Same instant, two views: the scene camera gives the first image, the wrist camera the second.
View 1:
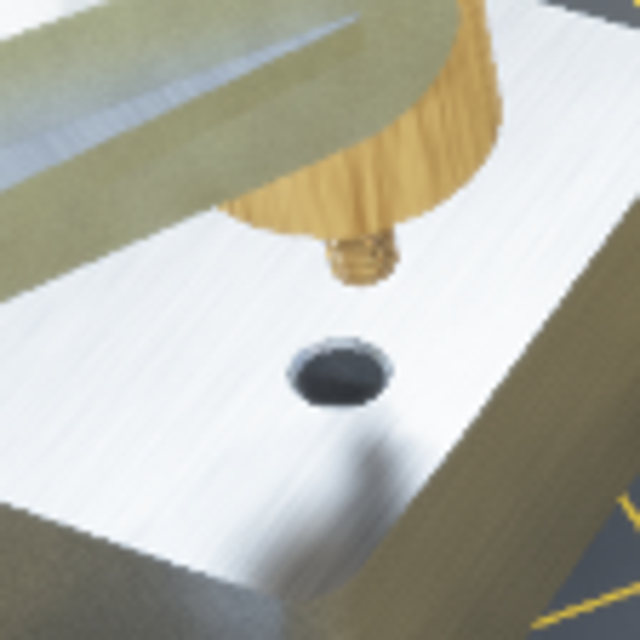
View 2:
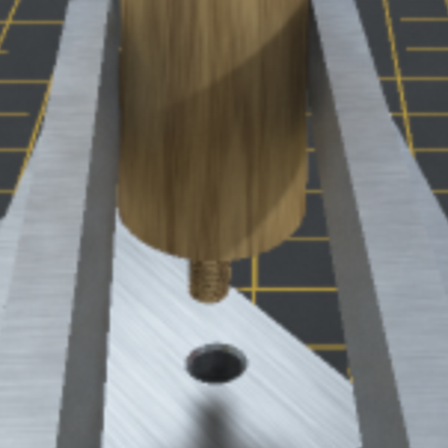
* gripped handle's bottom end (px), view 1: (364, 263)
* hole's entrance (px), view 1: (340, 372)
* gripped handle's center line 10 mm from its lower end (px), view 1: (349, 176)
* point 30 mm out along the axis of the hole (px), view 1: (318, 90)
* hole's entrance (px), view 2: (216, 363)
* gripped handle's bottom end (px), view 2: (208, 290)
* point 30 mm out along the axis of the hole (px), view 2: (210, 180)
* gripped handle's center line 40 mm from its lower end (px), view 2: (213, 48)
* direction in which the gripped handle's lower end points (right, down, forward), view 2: [-0.01, 0.88, 0.47]
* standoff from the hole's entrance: 10.1 mm
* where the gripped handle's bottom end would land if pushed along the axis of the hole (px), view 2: (210, 348)
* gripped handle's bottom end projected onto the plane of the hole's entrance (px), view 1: (370, 354)
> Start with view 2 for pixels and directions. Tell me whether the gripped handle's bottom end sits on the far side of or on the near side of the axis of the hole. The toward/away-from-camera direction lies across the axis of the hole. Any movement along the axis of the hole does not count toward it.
far side
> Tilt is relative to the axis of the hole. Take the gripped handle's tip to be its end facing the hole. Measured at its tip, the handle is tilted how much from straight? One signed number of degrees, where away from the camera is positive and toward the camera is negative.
+5°
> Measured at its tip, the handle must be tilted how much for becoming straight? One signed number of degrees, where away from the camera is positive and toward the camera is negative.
-5°
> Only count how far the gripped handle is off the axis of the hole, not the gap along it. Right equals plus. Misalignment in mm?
-0.7 mm
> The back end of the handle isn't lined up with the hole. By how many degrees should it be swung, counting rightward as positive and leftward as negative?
-2°
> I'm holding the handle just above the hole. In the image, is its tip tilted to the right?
No
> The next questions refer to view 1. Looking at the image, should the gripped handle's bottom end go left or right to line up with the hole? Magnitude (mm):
left, 2.6 mm
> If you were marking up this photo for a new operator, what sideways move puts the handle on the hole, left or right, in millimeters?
Left, 2.6 mm
